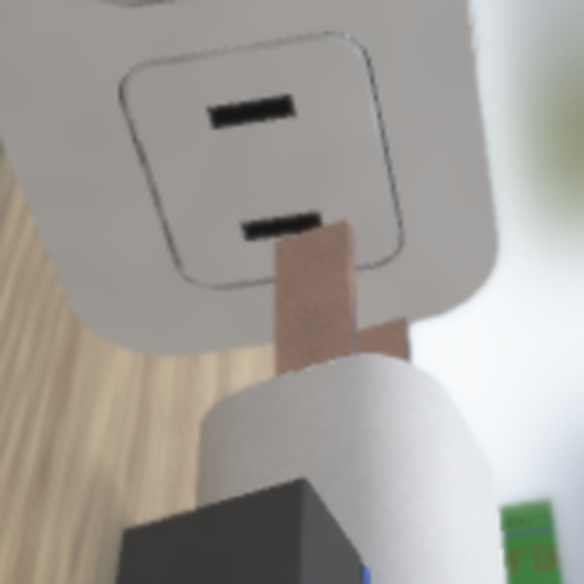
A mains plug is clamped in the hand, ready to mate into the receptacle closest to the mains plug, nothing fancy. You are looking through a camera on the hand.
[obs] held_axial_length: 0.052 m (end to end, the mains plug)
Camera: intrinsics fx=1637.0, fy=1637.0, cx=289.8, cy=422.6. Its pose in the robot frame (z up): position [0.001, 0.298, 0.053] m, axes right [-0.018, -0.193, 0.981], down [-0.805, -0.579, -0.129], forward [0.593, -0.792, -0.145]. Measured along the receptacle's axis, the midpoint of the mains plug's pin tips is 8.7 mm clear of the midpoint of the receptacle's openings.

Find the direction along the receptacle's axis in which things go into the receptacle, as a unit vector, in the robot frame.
[1.00, -0.09, 0.00]

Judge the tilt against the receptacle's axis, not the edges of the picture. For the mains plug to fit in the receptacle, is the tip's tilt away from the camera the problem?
No

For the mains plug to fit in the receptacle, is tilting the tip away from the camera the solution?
Yes

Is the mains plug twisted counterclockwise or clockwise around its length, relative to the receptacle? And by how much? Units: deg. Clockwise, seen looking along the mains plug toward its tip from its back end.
Counterclockwise, 13 degrees

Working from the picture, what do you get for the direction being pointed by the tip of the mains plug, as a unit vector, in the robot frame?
[1.00, -0.04, 0.01]

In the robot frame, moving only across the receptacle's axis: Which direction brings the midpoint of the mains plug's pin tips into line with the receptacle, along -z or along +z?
-z

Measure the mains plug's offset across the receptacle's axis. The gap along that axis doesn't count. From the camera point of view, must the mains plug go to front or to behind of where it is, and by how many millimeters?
To front, 5 mm

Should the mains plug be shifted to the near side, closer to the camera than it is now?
Yes
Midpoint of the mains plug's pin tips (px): (344, 282)
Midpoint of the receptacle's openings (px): (267, 171)
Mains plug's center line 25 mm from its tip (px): (351, 528)
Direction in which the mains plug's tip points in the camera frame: [0.00, -0.78, 0.63]
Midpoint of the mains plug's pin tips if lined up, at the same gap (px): (266, 240)
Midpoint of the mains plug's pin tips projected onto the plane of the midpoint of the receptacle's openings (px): (342, 213)
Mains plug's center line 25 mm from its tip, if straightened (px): (352, 517)
